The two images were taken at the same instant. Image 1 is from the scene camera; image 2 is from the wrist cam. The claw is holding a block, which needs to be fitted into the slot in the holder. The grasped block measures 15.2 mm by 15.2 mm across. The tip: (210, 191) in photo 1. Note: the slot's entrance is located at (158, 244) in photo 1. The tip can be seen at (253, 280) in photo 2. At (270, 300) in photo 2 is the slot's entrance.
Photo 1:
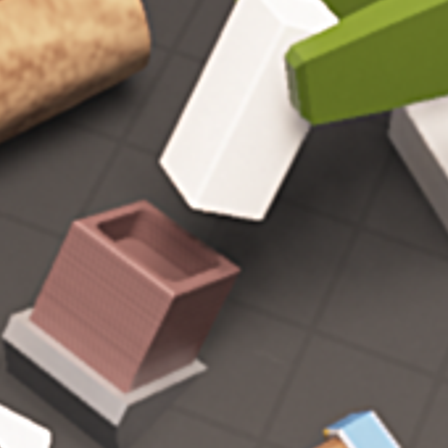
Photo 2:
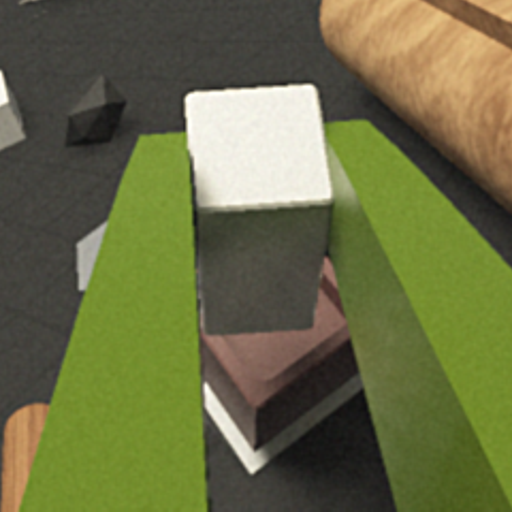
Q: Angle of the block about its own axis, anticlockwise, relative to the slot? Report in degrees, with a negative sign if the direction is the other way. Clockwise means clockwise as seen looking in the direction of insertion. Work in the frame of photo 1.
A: -31

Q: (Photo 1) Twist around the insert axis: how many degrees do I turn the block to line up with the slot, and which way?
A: 31°, counterclockwise

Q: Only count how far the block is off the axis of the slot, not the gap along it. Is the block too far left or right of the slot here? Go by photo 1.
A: right

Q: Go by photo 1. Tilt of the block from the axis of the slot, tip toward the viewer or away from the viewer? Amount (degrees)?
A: 0°

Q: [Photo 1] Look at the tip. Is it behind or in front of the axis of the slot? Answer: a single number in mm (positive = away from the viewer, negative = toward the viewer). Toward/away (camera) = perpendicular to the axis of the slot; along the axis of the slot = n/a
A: -0.9
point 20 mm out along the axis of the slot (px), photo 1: (203, 152)
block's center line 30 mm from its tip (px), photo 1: (282, 47)
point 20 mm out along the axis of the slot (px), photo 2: (273, 242)
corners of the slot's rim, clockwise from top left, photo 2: (184, 286), (280, 221), (358, 314), (258, 388)
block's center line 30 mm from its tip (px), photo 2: (256, 177)
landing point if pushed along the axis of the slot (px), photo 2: (252, 319)
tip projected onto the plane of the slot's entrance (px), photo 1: (178, 256)

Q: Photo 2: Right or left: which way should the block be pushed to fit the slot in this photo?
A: It should be pushed to the right.
